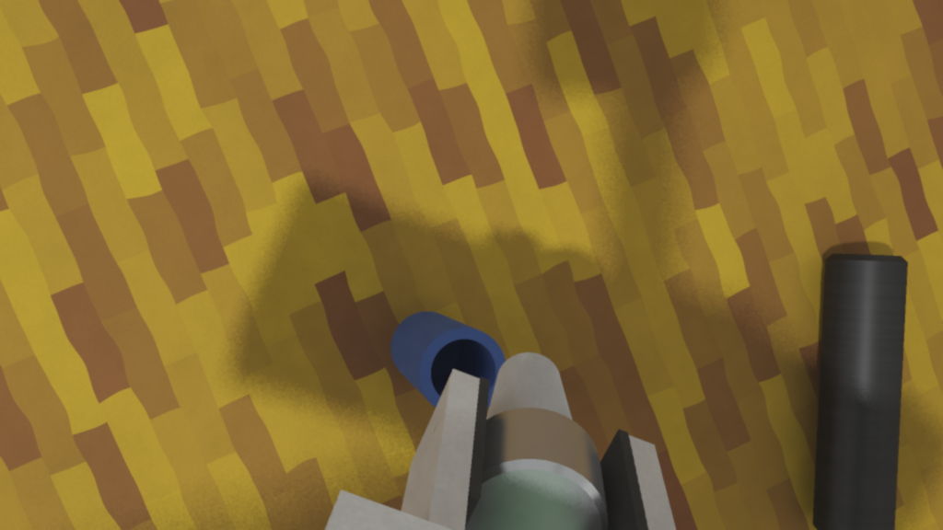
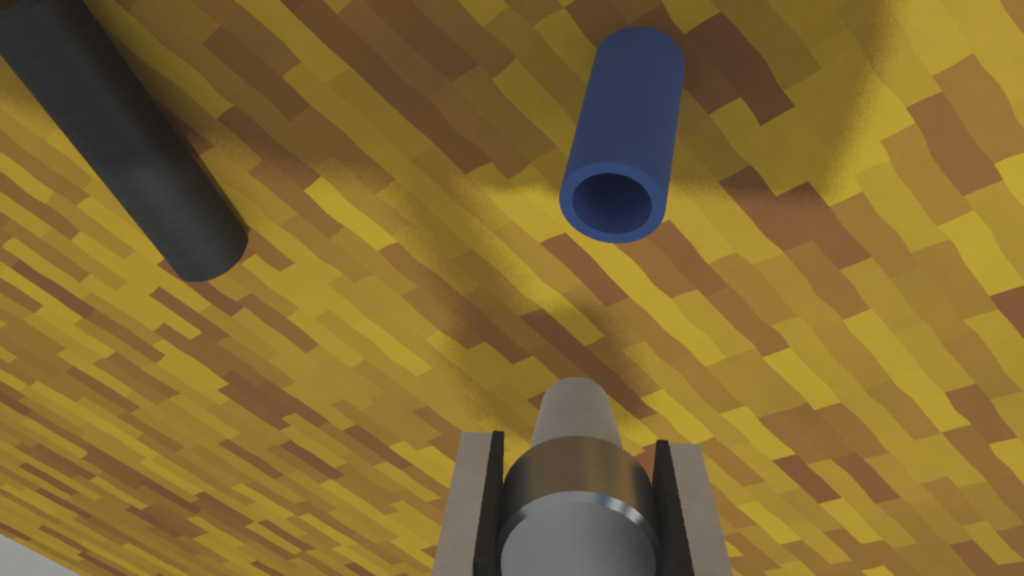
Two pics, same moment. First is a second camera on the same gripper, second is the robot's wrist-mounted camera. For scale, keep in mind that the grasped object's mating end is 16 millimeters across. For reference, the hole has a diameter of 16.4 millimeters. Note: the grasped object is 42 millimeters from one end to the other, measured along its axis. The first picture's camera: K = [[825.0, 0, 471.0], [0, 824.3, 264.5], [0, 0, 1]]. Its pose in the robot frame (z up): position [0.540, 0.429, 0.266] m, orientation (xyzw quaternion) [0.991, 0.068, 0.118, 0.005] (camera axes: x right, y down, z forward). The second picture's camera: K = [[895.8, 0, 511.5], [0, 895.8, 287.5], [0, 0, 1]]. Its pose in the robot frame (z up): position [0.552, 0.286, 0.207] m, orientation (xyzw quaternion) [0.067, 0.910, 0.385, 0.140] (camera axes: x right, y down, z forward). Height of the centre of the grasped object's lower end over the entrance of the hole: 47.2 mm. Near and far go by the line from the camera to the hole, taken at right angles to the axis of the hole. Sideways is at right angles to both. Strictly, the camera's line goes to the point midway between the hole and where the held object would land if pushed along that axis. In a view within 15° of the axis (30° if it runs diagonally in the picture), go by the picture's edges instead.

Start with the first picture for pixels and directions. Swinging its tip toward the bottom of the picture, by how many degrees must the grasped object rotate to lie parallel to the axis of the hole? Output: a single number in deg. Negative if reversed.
26
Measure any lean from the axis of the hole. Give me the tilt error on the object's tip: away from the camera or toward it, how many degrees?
Away from the camera, 3°
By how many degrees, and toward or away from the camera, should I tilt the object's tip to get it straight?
3 degrees, toward the camera.
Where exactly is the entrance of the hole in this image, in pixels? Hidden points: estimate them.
(463, 372)
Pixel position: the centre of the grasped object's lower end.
(528, 380)
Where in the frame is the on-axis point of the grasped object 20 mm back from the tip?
(529, 440)
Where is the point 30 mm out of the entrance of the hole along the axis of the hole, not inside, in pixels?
(495, 393)
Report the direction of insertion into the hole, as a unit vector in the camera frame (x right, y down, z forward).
[-0.23, -0.03, 0.97]
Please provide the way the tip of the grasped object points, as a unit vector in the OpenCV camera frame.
[0.06, -0.37, 0.93]
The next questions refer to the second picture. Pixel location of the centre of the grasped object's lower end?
(575, 407)
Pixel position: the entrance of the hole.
(611, 204)
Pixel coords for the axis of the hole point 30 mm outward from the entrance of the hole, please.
(590, 312)
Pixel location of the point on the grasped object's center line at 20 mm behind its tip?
(576, 471)
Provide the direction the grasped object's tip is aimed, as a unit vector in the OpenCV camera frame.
[0.06, -0.37, 0.93]
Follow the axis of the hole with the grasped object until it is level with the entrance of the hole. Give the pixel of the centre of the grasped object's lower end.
(610, 225)
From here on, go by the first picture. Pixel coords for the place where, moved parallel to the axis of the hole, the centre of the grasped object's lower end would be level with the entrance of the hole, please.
(471, 349)
